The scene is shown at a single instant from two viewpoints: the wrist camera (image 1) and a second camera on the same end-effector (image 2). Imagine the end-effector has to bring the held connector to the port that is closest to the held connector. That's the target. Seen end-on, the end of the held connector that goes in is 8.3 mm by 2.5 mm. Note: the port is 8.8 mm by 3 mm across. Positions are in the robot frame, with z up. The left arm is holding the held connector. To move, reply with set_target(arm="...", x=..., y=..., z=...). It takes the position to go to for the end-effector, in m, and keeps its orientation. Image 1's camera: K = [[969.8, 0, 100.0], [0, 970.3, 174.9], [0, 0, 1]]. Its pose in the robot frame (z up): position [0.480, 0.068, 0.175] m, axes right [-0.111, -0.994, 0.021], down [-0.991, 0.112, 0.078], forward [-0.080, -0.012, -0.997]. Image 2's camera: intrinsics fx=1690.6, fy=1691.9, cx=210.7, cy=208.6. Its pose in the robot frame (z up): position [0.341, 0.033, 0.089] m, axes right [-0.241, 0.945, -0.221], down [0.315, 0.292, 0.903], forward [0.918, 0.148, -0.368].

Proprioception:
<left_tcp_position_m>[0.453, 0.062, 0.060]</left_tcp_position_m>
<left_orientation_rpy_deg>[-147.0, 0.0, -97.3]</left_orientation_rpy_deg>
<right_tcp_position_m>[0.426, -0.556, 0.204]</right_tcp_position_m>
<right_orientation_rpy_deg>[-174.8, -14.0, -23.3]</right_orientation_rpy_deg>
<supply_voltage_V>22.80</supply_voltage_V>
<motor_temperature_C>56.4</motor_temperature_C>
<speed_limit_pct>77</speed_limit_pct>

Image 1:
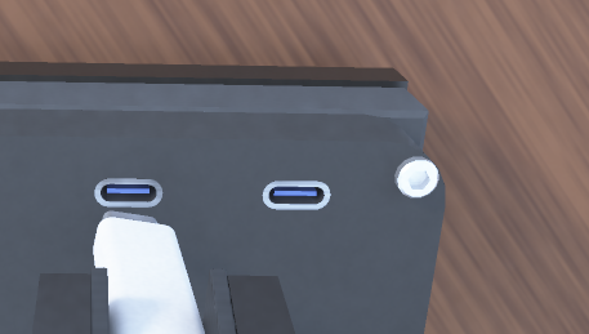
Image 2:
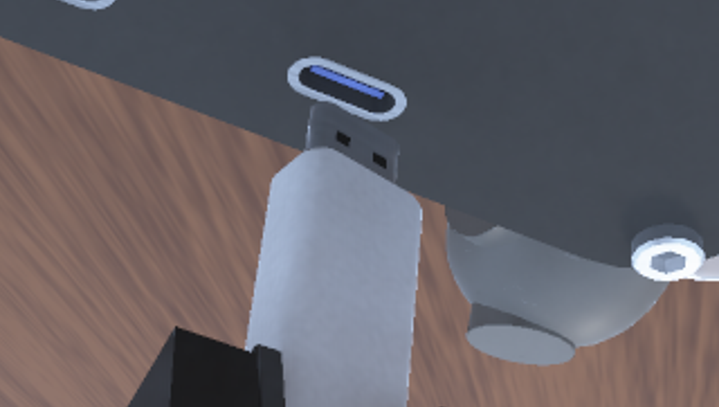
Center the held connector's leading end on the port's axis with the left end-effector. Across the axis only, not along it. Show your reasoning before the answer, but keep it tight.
Now at [0.453, 0.062, 0.060]
Move by [0.002, 0.000, 0.001]
x: 0.453 + 0.002 = 0.455
y: 0.062 + 0.000 = 0.062
z: 0.060 + 0.001 = 0.061
Answer: set_target(arm="left", x=0.455, y=0.062, z=0.061)
